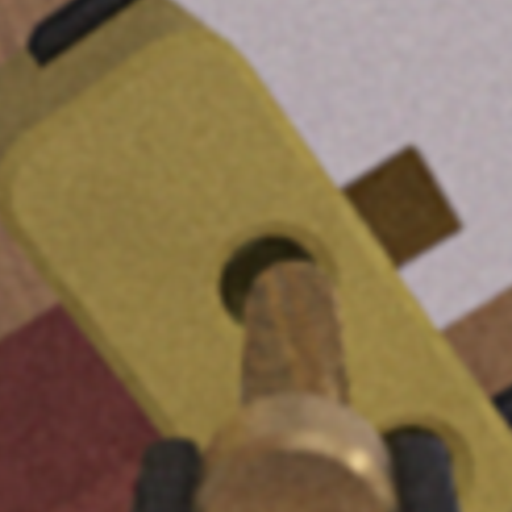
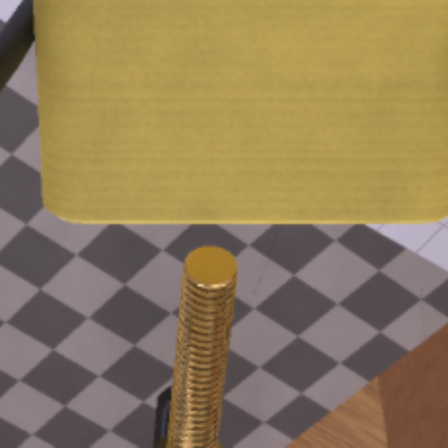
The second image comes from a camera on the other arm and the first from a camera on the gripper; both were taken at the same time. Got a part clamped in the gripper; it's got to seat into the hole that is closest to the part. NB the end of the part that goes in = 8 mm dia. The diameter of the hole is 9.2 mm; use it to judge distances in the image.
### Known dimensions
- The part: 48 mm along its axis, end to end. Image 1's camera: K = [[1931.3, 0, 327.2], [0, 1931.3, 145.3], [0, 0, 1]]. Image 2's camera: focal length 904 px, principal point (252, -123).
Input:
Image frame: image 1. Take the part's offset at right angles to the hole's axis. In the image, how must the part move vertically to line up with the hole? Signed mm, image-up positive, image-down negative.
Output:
-2 mm
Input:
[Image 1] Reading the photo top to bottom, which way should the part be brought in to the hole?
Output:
Toward the bottom
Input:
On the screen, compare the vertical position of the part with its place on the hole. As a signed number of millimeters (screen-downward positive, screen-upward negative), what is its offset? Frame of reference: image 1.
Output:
-2 mm
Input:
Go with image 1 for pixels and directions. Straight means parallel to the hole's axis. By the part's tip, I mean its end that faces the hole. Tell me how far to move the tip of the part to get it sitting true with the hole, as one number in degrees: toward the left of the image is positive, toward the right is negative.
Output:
11°
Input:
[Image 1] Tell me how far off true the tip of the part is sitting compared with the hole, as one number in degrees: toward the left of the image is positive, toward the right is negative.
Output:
-11°
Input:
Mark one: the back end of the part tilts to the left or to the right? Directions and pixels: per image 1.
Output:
left
